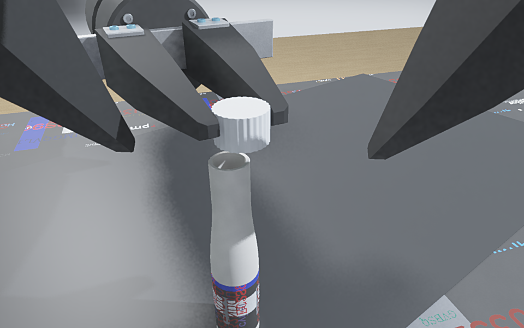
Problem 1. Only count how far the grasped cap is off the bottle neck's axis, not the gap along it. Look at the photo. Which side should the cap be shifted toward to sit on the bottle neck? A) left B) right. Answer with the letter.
A
